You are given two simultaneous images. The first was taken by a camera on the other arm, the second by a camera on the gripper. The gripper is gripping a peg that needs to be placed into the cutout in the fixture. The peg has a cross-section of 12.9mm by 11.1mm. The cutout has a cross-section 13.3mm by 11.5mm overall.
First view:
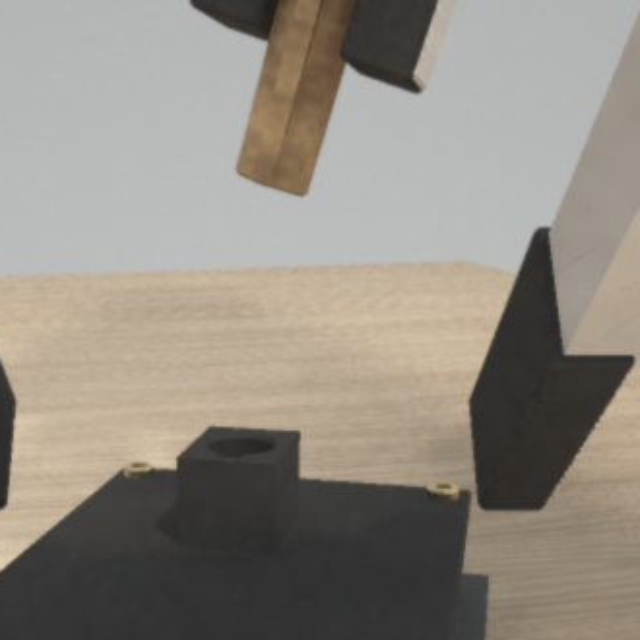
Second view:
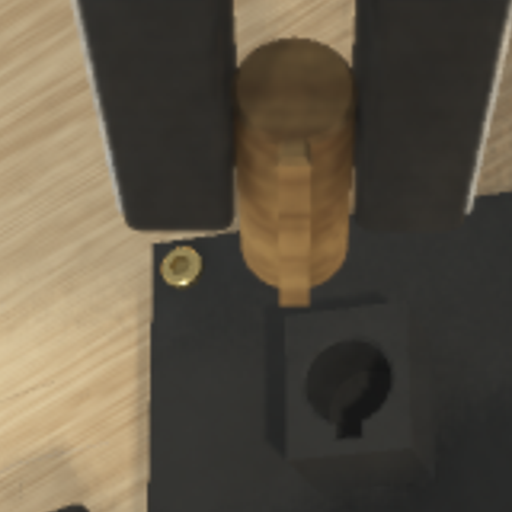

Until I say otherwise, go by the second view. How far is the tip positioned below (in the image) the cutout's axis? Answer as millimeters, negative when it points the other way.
-1.0
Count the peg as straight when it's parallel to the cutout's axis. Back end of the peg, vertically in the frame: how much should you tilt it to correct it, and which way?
2.6°, down
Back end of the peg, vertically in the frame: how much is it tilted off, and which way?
2.6°, up
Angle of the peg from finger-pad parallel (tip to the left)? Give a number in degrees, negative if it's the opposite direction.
0.0
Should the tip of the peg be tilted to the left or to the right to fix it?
The tip should be tilted to the right.
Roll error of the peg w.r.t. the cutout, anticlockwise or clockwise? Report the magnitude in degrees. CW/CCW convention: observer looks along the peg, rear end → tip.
0.0°
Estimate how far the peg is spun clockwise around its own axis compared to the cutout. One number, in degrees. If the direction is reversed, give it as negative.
0.0
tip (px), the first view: (270, 185)
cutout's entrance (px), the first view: (240, 443)
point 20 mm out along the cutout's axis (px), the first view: (239, 317)
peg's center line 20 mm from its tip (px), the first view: (315, 24)
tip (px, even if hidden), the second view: (294, 243)
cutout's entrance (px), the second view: (346, 380)
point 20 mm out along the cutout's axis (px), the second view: (301, 322)
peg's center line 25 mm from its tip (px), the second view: (294, 108)
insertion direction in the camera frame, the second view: [0.29, 0.25, 0.92]
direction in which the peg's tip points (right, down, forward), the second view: [0.00, 0.30, 0.95]
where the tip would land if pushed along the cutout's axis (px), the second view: (381, 369)
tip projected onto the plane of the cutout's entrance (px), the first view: (269, 444)
